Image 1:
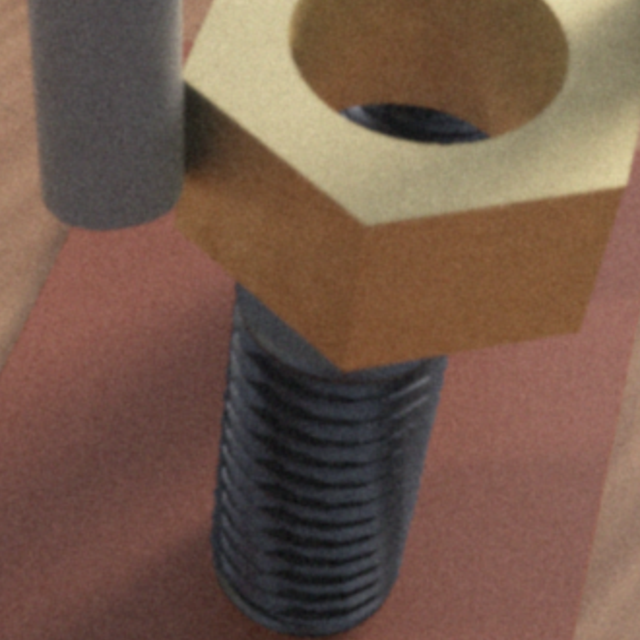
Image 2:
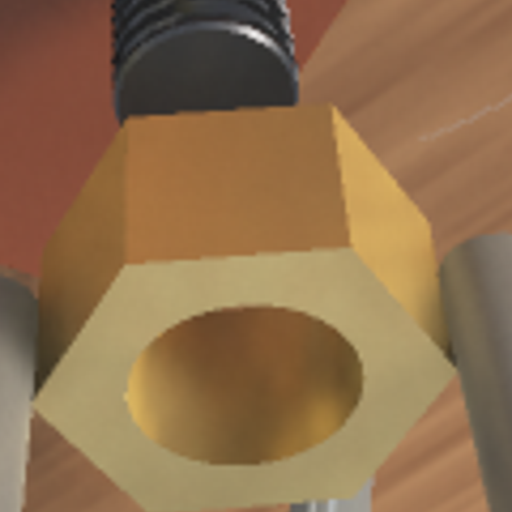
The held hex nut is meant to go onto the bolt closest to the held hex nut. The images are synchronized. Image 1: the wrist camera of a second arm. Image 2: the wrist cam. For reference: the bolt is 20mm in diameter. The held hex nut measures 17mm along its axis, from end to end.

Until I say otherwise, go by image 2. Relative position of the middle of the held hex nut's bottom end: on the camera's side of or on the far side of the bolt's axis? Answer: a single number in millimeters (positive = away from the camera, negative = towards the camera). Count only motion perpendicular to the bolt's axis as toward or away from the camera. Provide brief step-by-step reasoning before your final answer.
Image 2: leading end at (236, 234), bolt at (206, 100)
Image 1: leading end at (401, 195), bolt at (347, 290)
Let g be the gap along the axis, d the offset away from image 2's camera, and s the offset to the right in image 2
s ≈ 1.8 mm
In image 2 it looks 12.6 mm out along the axis: 0.65 g + 0.76 d - 0.01 s = 12.6
In image 1 it looks 8.2 mm out along the axis: 0.66 g - 0.68 d + 0.3 s = 8.2
Solving: g = 15.3 mm, d = 3.5 mm
Answer: 3.5
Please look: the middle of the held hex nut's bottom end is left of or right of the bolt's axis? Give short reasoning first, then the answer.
Leading end at (236, 234), bolt at (206, 100)
Gap along the axis ≈ 15.2 mm
Pushed straight on, it lands at (225, 125)
Its miss has a component of 17.0 px right
Scale that way ≈ 9.66 px/mm
Offset = 17.0 / 9.66 = 1.8 mm
Answer: Right
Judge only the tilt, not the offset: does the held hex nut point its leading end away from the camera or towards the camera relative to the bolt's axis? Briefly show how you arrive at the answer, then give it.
Leading end at (236, 234)
10 mm back along its center line: (241, 320)
If it were straight, that would be at (244, 317)
The difference has a component of 3.3 px away from the camera
At about 8.06 px/mm, that's 3.3 / 8.06 = 0.4 mm
Its rear end leans asin(0.4 / 10) = 2° that way, so its leading end points towards the camera
Answer: Towards
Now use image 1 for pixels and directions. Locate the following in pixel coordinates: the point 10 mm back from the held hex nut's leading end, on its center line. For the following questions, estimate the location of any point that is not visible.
(416, 108)
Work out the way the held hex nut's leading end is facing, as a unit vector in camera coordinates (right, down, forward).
[-0.03, 0.62, 0.78]
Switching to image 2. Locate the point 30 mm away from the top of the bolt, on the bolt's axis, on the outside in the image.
(225, 334)
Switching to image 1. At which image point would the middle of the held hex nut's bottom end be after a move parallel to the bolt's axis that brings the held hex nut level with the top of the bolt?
(378, 318)
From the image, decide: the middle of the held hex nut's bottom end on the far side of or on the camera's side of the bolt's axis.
Camera's side
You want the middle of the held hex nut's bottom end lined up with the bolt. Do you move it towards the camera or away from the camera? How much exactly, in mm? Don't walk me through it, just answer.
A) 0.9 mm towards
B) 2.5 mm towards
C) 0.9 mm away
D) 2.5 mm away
D
